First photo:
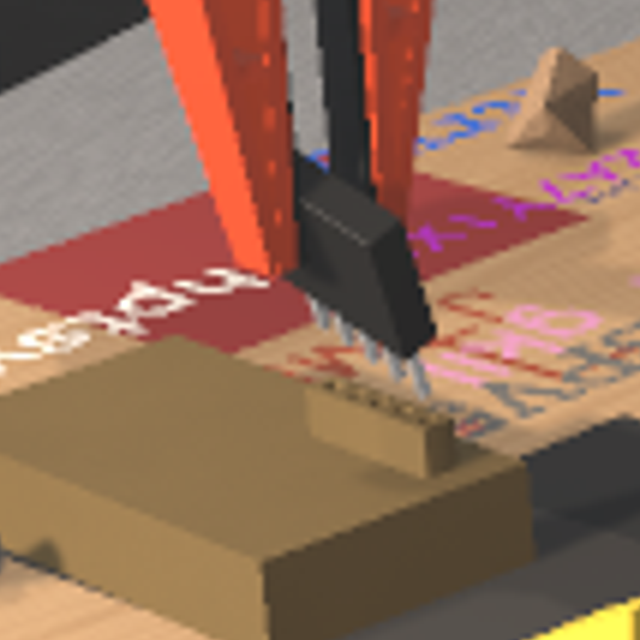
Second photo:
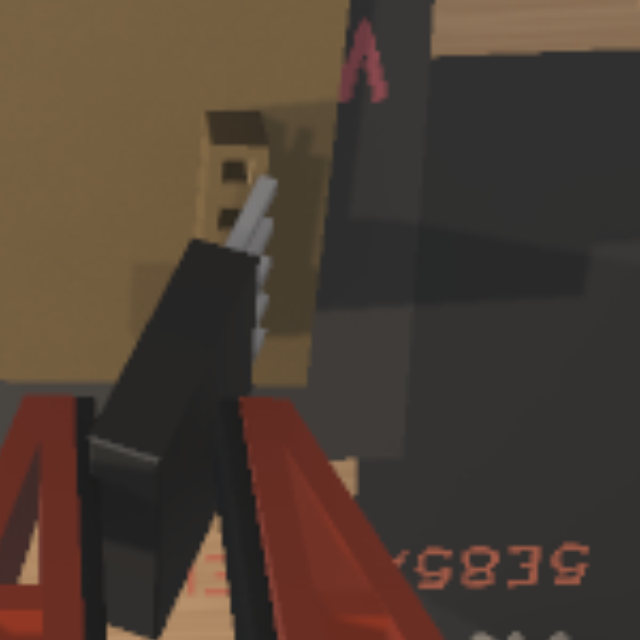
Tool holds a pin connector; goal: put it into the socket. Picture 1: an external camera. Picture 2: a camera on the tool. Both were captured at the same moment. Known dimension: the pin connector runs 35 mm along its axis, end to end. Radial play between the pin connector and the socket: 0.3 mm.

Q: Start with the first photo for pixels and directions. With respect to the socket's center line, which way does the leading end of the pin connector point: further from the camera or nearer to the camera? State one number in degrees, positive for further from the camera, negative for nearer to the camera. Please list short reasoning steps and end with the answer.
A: If it were straight, the pin connector would be seen about 70° from end-on
It's seen about 43° from end-on
Its back end leans 70 - 43 = 27° nearer to the camera, so its leading end points further from the camera
Answer: 27

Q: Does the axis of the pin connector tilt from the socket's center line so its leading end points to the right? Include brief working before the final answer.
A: Leading end at (374, 359)
30 mm back along its center line: (325, 211)
If it were straight, that would be at (354, 148)
The difference has a component of 34.0 px to the left
At about 7.53 px/mm, that's 34.0 / 7.53 = 4.5 mm
Its back end leans asin(4.5 / 30) = 9° that way, so its leading end points to the right
Answer: Yes

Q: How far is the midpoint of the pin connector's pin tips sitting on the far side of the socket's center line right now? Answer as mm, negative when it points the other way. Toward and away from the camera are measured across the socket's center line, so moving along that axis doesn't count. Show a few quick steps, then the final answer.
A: The first photo: leading end at (374, 359), socket at (378, 401)
The second photo: leading end at (262, 261), socket at (229, 266)
Let g be the gap along the axis, d the offset away from the first photo's camera, and s the offset to the right in the first photo
s ≈ 0.0 mm
In the first photo it looks 5.8 mm out along the axis: 0.94 g + 0.35 d = 5.8
In the second photo it looks 0.0 mm out along the axis: 0.52 g - 0.57 d + 0.64 s = 0.0
Solving: g = 4.6 mm, d = 4.2 mm
Answer: 4.2

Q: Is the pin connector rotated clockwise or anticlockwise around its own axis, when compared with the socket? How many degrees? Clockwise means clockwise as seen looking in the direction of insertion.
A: 0°
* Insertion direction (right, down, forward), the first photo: [0.09, 0.96, 0.25]
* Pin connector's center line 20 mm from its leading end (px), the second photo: (186, 417)
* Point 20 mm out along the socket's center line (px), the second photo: (249, 383)
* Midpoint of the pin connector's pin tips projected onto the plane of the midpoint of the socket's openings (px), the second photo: (257, 236)
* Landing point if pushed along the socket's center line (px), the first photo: (377, 391)

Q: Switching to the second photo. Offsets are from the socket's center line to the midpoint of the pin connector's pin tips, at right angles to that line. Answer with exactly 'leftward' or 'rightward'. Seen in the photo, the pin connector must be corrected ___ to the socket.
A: leftward

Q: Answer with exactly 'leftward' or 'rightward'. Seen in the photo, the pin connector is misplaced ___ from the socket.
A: rightward

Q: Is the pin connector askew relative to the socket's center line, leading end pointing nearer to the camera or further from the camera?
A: Nearer

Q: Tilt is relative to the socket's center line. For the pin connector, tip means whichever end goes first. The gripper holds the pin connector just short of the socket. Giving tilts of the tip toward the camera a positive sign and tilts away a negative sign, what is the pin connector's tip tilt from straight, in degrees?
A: +12°
